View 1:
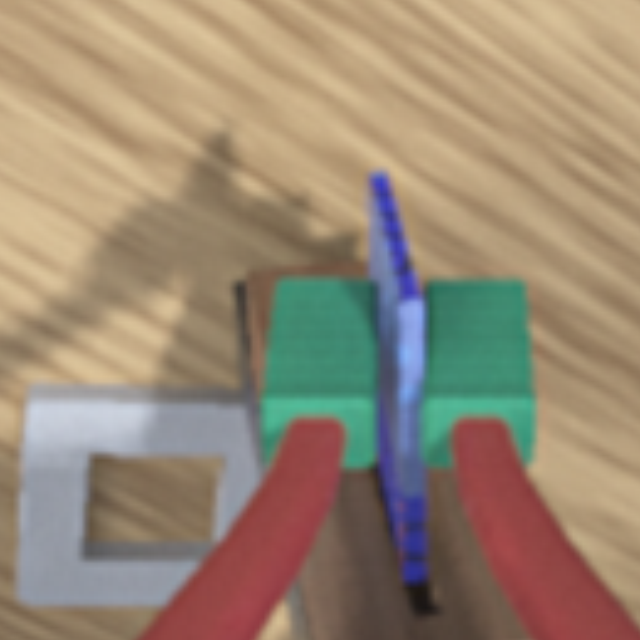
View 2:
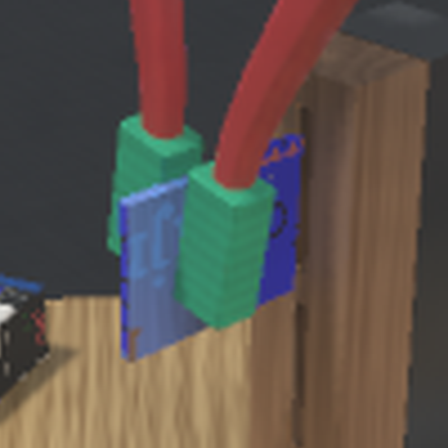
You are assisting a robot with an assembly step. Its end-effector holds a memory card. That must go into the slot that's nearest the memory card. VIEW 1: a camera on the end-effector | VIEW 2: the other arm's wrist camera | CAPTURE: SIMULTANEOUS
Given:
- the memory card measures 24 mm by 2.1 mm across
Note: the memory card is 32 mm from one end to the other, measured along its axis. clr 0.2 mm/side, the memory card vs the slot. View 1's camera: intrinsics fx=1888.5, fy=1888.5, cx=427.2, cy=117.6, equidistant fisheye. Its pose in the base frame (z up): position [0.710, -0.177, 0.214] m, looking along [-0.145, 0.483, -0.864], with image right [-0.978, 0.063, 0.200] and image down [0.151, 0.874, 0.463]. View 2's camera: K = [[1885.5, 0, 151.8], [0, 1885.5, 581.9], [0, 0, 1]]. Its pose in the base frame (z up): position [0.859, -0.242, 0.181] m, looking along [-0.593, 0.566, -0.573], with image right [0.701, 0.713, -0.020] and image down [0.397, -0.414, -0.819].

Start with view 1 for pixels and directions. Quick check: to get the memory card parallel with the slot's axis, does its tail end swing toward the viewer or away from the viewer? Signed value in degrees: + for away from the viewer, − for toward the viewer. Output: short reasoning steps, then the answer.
If it were straight, the memory card would be seen about 50° from end-on
It's seen about 51° from end-on
Its tail end leans 51 - 50 = 1° away from the viewer, so its leading end points toward the viewer
=> -1
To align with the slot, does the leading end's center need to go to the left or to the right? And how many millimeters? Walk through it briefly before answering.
Leading end at (398, 504), slot at (402, 534)
Gap along the axis ≈ 1.6 mm
Pushed straight in, it lands at (399, 515)
Its miss has a component of 3.8 px to the left
Scale that way ≈ 9.93 px/mm
Offset = 3.8 / 9.93 = 0.4 mm
=> 0.4 mm right
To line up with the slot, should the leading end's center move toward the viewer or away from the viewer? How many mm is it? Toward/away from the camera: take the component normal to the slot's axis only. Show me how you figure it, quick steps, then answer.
View 1: leading end at (398, 504), slot at (402, 534)
View 2: leading end at (293, 213), slot at (302, 191)
Let g be the gap along the axis, d the offset away from view 1's camera, and s the offset to the right in view 1
s ≈ -0.4 mm
In view 1 it looks 3.1 mm out along the axis: 0.76 g + 0.65 d = 3.1
In view 2 it looks 2.4 mm across the axis (down is positive): 0.74 d - 0.67 s = 2.4
Solving: g = 1.6 mm, d = 2.9 mm
=> 2.9 mm toward
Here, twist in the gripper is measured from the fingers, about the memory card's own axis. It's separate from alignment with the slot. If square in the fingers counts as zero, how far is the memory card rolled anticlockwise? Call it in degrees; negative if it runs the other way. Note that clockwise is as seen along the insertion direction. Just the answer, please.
8
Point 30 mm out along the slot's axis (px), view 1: (401, 284)
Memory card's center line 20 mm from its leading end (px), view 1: (395, 340)
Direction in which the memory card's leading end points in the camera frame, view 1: [0.01, 0.89, 0.46]
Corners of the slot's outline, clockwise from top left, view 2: (298, 107), (311, 112), (306, 271), (294, 266)
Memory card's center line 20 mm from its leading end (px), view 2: (190, 256)
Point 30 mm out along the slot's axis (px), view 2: (143, 253)
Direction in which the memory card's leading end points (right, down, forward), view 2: [0.75, -0.40, 0.52]
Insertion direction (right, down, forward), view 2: [0.76, -0.39, 0.52]
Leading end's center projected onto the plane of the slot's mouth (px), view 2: (301, 210)
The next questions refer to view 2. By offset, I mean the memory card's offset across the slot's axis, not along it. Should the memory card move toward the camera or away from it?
toward
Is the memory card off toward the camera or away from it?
away
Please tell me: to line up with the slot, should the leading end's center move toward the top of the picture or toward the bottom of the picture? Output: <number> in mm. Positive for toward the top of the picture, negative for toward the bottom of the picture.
2.4
